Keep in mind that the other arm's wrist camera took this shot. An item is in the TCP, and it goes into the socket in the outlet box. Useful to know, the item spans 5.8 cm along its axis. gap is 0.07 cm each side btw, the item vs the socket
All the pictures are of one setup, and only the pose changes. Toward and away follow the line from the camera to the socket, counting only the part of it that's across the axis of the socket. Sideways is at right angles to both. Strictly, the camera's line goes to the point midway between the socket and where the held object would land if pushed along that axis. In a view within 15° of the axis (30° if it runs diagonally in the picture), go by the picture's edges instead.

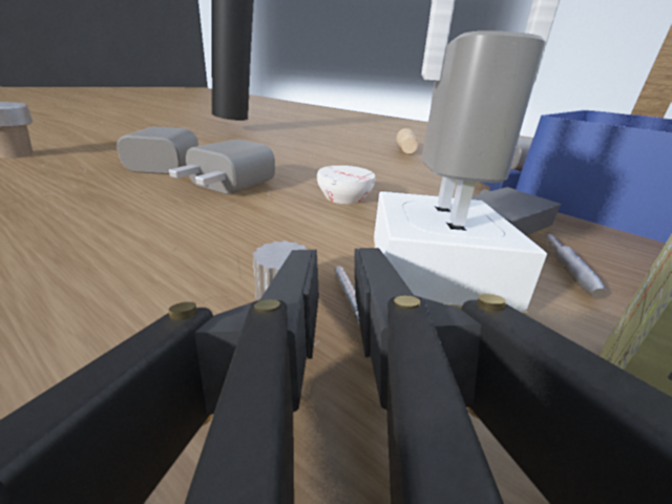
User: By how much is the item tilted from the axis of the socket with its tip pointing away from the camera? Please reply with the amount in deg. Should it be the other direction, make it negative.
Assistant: 0
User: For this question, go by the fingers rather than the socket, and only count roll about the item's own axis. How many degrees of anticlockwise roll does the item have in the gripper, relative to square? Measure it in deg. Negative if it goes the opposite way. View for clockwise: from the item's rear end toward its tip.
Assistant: 0
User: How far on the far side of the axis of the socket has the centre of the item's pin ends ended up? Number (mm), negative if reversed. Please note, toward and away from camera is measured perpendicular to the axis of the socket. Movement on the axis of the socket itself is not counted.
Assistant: 0.0
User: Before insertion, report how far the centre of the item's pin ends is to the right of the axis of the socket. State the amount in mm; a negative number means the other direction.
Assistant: 0.0
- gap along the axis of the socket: 1.1 mm

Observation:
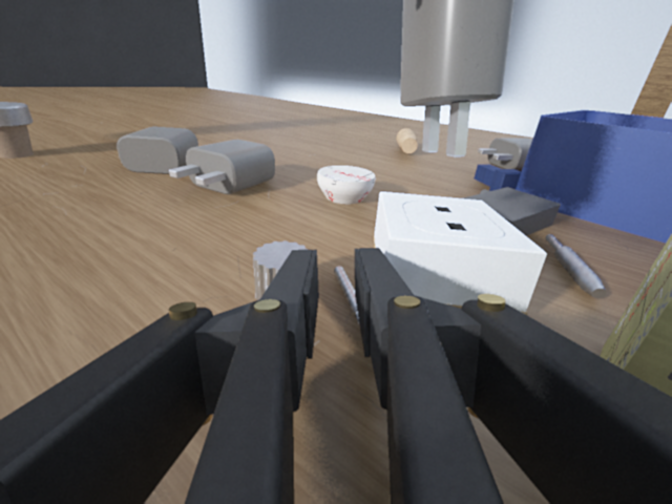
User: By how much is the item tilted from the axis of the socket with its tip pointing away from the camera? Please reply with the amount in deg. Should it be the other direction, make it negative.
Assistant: -1
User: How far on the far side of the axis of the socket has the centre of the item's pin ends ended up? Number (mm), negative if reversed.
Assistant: +0.7
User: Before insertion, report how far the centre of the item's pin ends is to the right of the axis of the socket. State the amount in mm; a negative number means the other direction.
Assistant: -7.5
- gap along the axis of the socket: 23.6 mm

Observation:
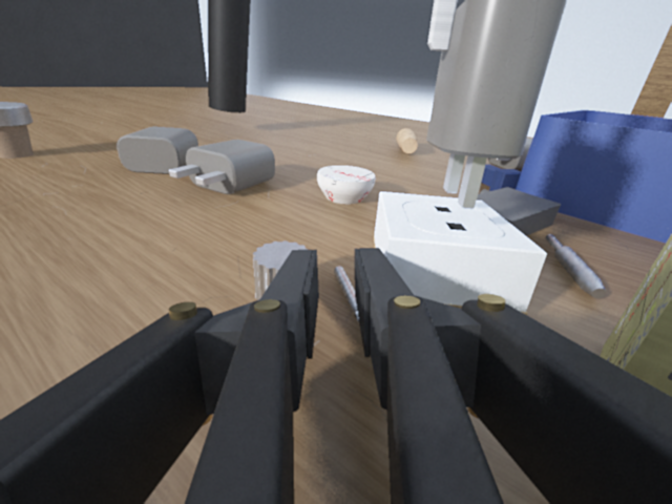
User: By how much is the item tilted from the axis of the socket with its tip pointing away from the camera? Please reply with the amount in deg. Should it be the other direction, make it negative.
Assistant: 0
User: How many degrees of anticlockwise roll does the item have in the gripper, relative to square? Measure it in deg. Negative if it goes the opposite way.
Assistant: 0
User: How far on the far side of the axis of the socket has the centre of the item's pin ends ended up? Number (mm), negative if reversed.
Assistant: -6.2
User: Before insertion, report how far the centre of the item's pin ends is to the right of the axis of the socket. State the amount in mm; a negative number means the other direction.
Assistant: +1.4
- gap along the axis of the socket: 9.3 mm
